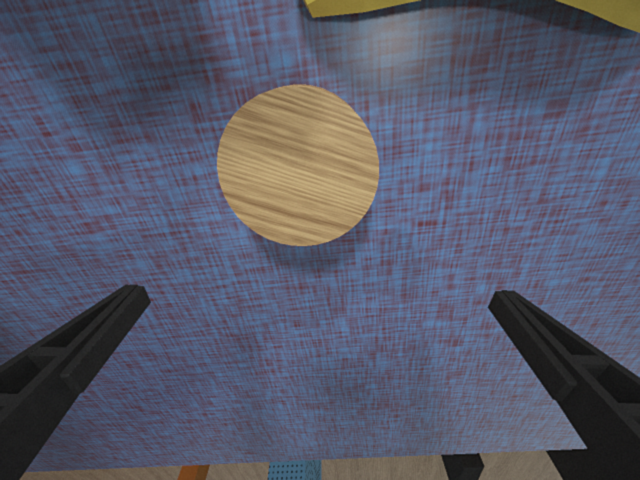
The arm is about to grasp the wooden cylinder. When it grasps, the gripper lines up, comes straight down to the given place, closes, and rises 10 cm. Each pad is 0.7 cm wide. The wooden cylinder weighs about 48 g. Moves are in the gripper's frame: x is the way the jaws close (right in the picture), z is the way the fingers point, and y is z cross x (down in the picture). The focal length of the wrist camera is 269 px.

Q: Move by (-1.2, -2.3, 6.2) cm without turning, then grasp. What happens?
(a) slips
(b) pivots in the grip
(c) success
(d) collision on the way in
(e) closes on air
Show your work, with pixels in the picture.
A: Open fingertips: (181, 162) and (410, 166)
Their height above the table: 0.6 cm
Way in: clear.
The fingers overlap it by 1.7 cm from their tips.
Width at the pads: 6.4 cm
Once gripped, the pads press on it head-on.
Weight: about 48 g
Center of mass: (300, 169), 0.1 cm horizontally from the middle of where it's gripped
The pads can hold that.
Answer: c

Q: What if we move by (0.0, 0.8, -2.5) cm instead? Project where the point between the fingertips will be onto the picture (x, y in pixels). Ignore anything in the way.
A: (317, 392)

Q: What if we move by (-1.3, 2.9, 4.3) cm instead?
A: (293, 278)

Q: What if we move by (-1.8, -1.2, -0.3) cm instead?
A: (256, 271)

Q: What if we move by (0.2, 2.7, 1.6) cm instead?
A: (323, 318)
